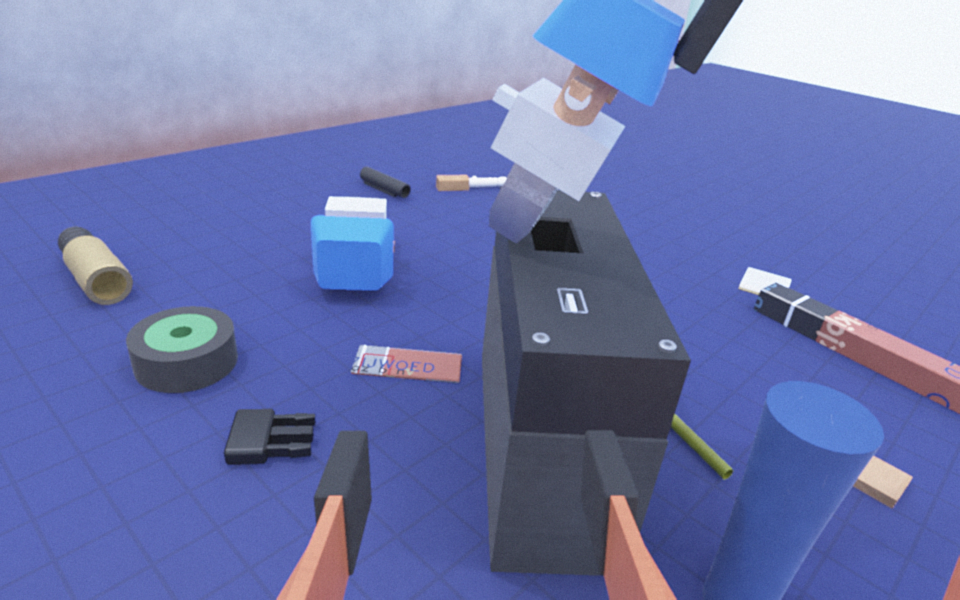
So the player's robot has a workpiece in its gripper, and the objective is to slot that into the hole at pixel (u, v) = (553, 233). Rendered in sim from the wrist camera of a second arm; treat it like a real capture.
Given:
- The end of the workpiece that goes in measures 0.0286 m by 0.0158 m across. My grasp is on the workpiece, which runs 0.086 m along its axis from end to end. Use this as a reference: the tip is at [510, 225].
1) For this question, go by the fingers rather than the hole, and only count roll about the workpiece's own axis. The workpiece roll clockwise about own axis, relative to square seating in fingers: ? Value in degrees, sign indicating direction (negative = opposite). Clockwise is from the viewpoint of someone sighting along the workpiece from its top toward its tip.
5
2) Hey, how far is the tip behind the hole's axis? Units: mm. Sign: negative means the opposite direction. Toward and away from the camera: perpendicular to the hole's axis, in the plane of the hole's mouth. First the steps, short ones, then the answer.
Tip at [510, 225], hole at [553, 233]
Gap along the axis ≈ 4.8 mm
Pushed straight in, it lands at [509, 236]
Its miss has a component of 8.6 px toward the viewer
Scale that way ≈ 1.09 px/mm
Offset = 8.6 / 1.09 = 7.9 mm
Answer: -7.9
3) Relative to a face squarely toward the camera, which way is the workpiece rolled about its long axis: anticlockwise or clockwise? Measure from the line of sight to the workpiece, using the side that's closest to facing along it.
Clockwise
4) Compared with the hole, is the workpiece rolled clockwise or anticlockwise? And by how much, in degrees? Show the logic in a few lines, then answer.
Across its tip, its midline runs from [497, 217] to [523, 233]
Matched to the hole, that would run from [496, 219] to [524, 230]
So it's rolled about 20° clockwise
Answer: 20 degrees clockwise
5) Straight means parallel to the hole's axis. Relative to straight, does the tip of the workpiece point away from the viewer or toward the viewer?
away
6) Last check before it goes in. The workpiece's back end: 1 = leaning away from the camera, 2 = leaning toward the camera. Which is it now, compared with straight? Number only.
2
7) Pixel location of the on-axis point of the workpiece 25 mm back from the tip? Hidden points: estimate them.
[542, 168]
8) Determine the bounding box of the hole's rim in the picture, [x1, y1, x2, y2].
[528, 216, 580, 252]
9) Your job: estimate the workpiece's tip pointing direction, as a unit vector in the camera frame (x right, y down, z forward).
[-0.42, 0.73, 0.54]
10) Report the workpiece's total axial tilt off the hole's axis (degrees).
21
